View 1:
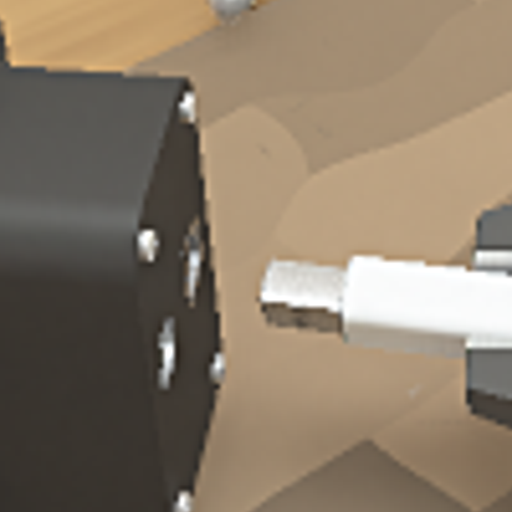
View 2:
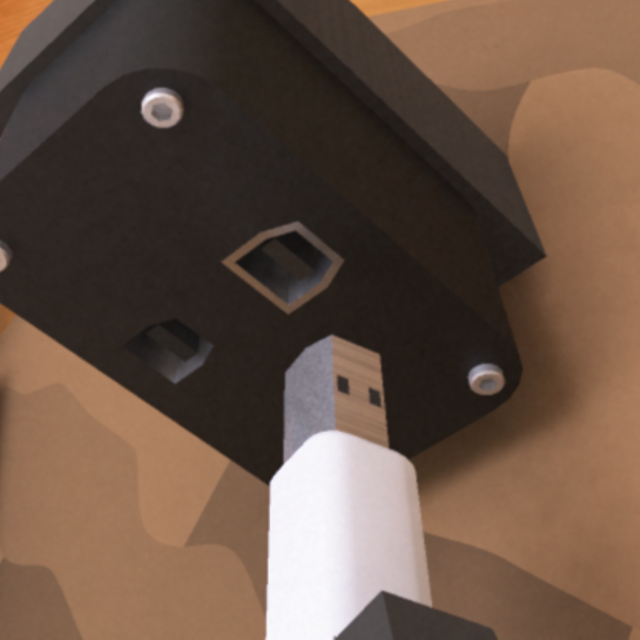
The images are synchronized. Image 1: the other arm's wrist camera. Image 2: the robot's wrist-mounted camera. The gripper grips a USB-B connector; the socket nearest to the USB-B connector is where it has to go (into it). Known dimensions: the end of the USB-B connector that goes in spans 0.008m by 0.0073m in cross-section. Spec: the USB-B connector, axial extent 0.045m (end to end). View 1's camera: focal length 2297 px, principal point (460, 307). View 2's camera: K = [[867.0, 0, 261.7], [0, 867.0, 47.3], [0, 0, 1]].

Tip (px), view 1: (266, 290)
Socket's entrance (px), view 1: (192, 258)
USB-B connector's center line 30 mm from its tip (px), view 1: (470, 315)
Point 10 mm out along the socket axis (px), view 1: (261, 263)
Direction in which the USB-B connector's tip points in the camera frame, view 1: [-0.99, -0.12, 0.10]
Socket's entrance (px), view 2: (287, 265)
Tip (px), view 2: (336, 363)
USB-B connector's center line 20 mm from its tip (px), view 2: (346, 564)
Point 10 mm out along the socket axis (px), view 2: (289, 334)
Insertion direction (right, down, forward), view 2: [0.02, -0.47, 0.88]
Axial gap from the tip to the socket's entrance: 10 mm
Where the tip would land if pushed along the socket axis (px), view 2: (331, 291)
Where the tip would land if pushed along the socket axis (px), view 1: (197, 285)
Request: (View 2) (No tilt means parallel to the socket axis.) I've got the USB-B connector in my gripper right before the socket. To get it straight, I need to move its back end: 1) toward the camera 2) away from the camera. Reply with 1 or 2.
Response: 1
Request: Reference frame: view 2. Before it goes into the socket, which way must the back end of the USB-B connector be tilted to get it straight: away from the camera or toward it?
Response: The back end must be tilted 2.6° toward the camera.
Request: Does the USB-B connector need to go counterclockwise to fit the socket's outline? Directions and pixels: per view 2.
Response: No
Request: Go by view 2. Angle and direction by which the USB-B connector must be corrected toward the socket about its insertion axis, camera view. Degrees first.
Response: 17.4° clockwise
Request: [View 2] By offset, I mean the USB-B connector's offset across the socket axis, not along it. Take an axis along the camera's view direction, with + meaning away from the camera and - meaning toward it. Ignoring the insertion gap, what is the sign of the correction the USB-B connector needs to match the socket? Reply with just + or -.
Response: -
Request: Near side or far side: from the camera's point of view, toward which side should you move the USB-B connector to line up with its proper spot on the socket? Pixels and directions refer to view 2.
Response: Near side
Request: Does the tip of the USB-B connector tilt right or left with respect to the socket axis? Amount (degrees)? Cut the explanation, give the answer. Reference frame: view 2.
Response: Right, 1.4°
